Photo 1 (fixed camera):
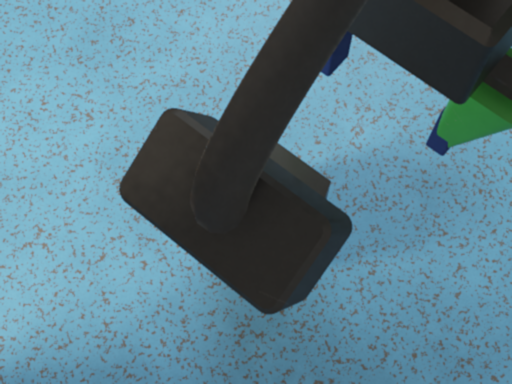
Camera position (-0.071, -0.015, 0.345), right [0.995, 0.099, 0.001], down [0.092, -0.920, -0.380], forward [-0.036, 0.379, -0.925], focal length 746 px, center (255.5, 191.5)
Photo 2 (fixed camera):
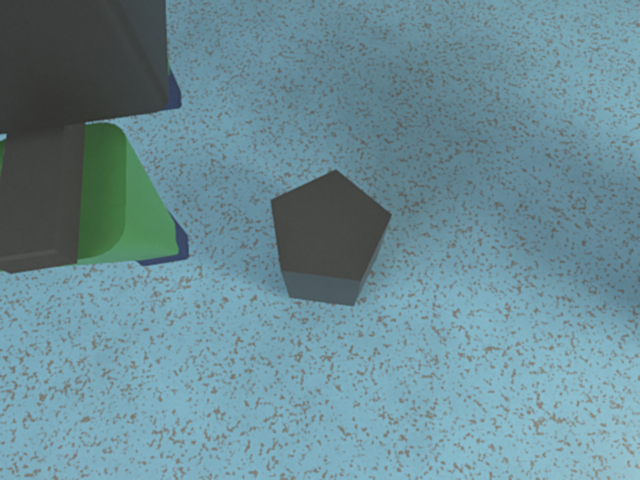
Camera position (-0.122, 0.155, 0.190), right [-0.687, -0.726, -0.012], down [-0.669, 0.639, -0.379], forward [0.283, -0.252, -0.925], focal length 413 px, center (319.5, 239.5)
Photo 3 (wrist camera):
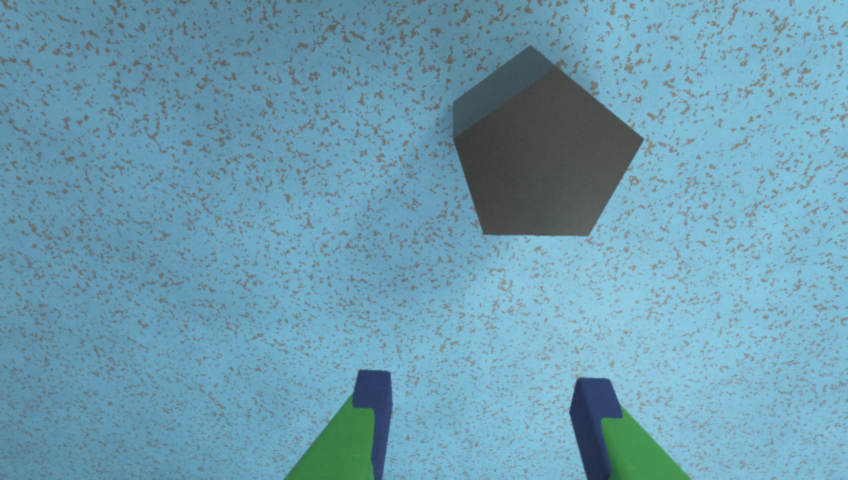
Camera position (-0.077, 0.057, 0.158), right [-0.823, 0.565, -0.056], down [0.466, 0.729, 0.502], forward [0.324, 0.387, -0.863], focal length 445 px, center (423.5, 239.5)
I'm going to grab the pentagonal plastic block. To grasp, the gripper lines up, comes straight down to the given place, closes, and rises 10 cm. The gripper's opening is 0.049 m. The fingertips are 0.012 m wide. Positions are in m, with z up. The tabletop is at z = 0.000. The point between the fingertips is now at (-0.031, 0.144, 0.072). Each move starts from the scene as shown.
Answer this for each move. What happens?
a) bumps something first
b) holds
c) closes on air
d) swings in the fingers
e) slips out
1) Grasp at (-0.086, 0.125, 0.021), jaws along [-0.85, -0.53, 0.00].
b
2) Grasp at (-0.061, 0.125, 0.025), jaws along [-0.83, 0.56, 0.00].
b
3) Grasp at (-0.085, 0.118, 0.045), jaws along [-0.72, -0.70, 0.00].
c
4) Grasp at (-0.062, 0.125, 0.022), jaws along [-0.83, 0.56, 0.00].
b
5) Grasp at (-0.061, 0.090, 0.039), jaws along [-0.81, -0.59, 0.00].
e
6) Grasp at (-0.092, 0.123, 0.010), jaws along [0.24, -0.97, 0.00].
a
